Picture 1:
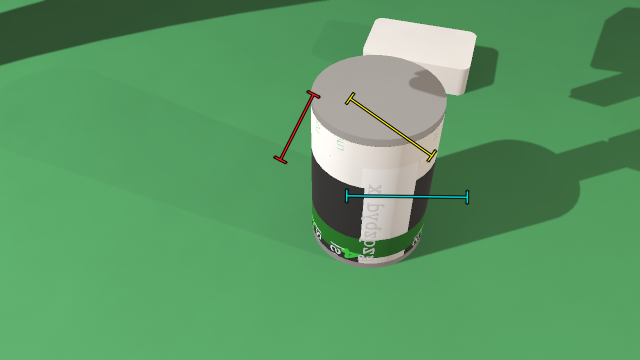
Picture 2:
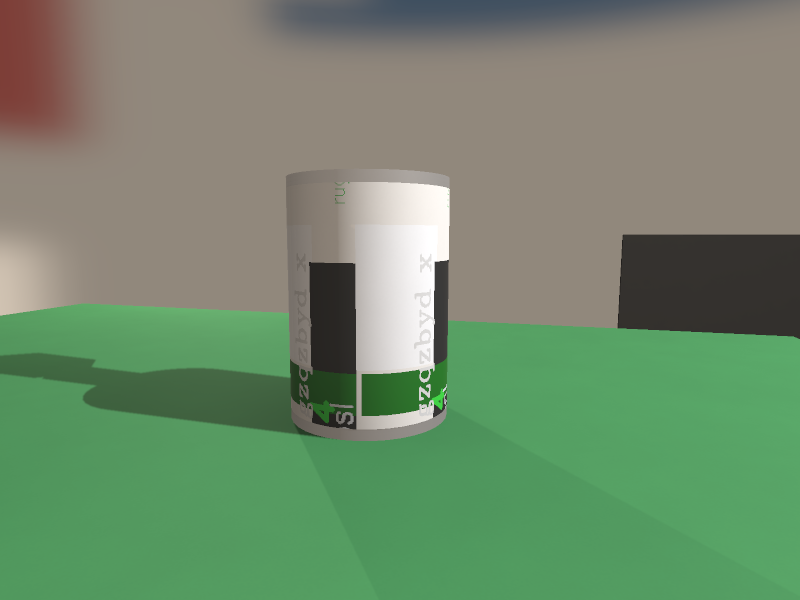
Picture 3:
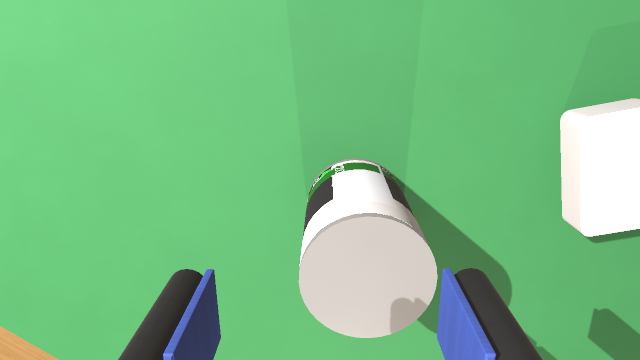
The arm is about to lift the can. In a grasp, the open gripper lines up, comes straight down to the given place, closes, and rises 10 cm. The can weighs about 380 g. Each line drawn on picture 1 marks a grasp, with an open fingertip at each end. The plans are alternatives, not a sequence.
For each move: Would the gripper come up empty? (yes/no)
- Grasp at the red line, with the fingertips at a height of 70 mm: yes
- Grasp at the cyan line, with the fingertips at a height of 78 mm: yes
